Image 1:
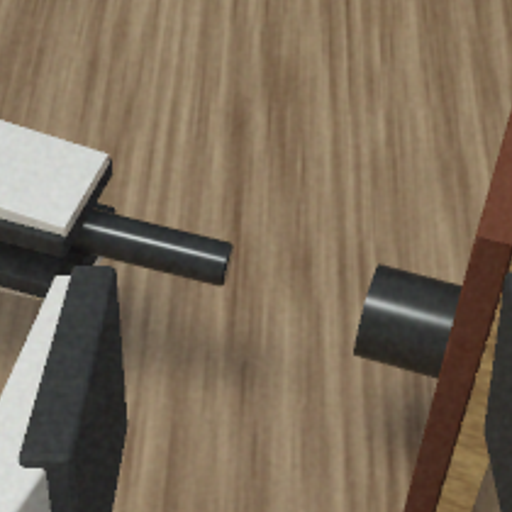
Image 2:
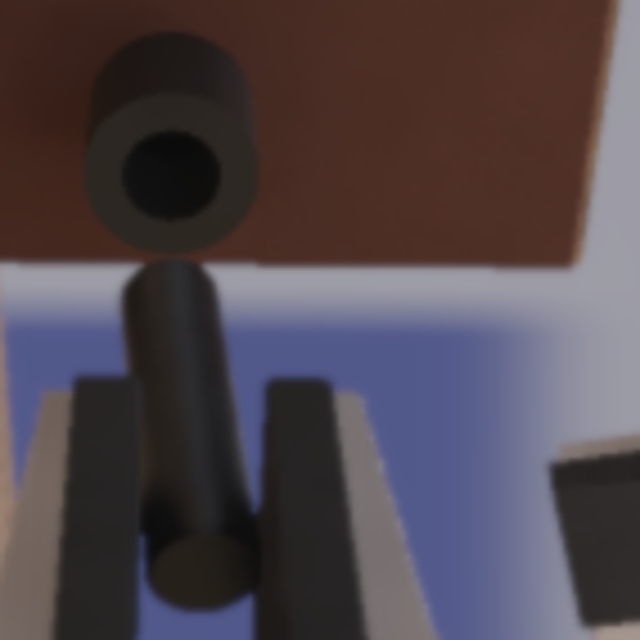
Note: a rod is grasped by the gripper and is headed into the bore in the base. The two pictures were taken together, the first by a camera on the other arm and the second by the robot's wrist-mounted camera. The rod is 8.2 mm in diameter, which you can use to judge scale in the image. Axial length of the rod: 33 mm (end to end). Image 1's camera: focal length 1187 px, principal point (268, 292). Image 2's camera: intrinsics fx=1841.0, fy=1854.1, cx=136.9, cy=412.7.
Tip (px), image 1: (229, 265)
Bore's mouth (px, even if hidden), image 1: (366, 309)
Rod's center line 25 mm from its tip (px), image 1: (94, 232)
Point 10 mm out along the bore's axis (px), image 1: (311, 294)
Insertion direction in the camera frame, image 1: [0.95, 0.26, -0.16]
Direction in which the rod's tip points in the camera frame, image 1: [0.97, 0.24, -0.05]
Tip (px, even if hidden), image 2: (168, 297)
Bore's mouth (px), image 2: (171, 176)
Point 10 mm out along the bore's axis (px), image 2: (171, 225)
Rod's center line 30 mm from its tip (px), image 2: (201, 545)
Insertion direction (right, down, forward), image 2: [0.01, -0.54, 0.84]
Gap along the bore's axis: 0.0260 m
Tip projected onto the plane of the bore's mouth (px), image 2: (168, 159)
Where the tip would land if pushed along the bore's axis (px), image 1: (369, 303)

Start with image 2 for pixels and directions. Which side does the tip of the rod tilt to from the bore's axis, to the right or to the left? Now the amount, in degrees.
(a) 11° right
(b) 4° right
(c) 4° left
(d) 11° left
c

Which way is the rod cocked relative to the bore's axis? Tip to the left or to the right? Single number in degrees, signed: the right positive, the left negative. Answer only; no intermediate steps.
-4

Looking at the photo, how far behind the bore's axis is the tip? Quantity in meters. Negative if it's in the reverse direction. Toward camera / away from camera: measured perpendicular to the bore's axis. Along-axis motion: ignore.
-0.0017

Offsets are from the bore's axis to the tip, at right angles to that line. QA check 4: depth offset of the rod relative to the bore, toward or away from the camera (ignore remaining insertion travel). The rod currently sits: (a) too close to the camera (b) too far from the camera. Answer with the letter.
a

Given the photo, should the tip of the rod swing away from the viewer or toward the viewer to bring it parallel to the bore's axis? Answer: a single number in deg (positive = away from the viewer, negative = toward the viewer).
5

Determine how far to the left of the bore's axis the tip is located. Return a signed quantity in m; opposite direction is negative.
0.0003
